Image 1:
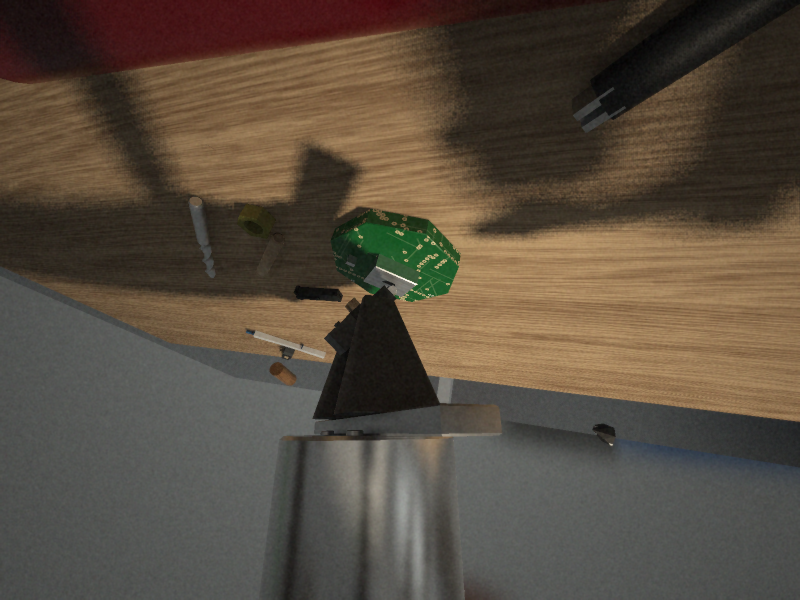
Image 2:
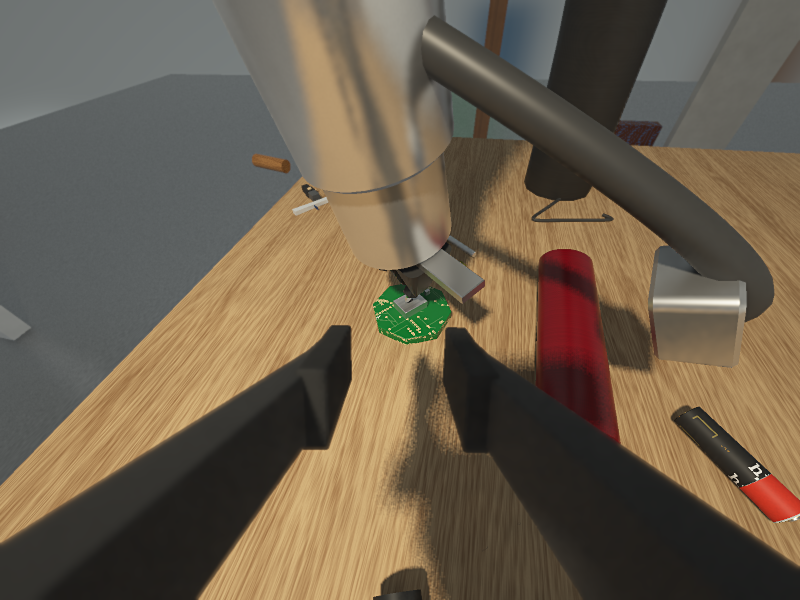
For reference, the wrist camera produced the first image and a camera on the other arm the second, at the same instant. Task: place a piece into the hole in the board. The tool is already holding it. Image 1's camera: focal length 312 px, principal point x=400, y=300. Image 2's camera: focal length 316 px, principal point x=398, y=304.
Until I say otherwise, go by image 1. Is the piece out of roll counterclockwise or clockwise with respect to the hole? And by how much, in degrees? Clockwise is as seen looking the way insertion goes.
Can't tell exactly from this view: somewhere between 11° clockwise and 26° counterclockwise. A closer look or another angle would help.

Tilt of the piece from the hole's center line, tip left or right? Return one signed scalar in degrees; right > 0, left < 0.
27

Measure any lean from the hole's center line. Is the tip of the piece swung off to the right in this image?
Yes.

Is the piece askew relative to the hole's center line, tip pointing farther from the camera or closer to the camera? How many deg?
9° farther

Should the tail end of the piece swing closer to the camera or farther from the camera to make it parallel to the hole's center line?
Farther

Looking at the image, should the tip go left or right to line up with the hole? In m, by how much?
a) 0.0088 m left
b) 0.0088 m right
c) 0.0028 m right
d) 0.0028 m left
d

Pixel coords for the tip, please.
x=395, y=287

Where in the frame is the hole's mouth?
x=389, y=283

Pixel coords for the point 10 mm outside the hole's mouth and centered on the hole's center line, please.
x=384, y=303

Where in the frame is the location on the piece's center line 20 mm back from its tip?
x=364, y=315

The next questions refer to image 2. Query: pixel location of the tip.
x=406, y=301

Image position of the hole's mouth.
x=410, y=300

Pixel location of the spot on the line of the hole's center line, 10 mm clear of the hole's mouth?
x=410, y=290

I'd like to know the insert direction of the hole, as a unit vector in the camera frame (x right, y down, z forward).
[0.03, 0.69, 0.73]

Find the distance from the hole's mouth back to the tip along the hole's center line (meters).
0.0008

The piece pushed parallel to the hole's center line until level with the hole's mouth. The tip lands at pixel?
x=407, y=302

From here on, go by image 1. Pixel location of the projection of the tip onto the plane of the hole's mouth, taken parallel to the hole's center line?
x=395, y=285

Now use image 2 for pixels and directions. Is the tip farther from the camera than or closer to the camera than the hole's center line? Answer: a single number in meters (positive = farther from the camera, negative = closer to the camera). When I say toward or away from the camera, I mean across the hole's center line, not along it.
-0.0018
